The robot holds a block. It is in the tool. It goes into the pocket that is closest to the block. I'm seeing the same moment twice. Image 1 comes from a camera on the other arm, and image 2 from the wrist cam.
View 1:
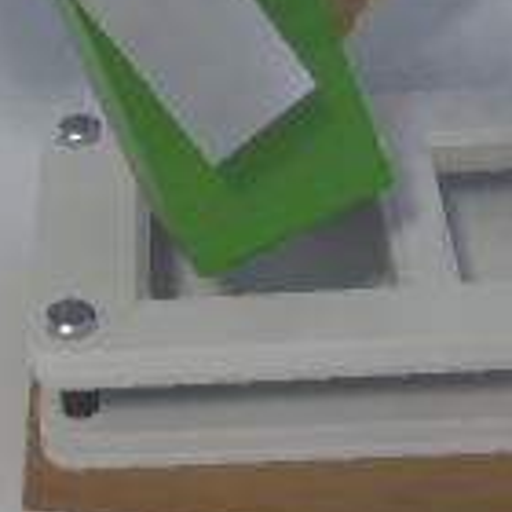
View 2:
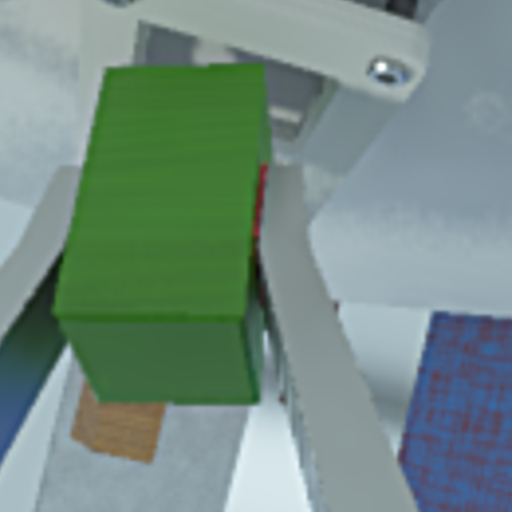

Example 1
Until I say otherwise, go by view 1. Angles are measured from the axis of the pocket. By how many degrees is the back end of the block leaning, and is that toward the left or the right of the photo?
18.5°, toward the left.
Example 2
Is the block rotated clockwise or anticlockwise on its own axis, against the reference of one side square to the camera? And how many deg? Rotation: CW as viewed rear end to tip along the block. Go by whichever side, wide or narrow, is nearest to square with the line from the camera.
Anticlockwise, 8.6°
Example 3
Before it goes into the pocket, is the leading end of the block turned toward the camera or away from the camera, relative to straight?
toward
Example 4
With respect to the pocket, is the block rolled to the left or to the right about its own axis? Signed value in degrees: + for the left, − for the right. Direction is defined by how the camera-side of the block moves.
-17.3
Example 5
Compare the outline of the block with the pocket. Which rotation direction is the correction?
Clockwise
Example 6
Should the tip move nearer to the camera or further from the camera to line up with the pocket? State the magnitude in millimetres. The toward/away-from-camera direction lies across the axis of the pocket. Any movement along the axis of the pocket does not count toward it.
Further, 4.2 mm
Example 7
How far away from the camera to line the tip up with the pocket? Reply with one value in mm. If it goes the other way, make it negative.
4.2
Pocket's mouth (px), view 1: (265, 214)
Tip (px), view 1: (264, 196)
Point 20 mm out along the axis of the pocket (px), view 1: (261, 85)
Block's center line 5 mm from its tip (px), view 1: (250, 164)
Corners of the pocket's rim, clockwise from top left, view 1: (146, 156), (372, 141), (400, 279), (148, 292)
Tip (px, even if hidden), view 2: (194, 115)
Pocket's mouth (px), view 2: (225, 93)
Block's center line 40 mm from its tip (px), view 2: (168, 314)
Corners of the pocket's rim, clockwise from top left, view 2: (146, 26), (331, 81), (291, 150), (134, 105)
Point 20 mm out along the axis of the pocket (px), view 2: (196, 197)
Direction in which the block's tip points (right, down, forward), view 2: [0.00, -0.81, 0.59]
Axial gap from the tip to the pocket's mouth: 5.8 mm
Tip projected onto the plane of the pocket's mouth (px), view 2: (202, 86)
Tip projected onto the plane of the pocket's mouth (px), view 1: (265, 232)
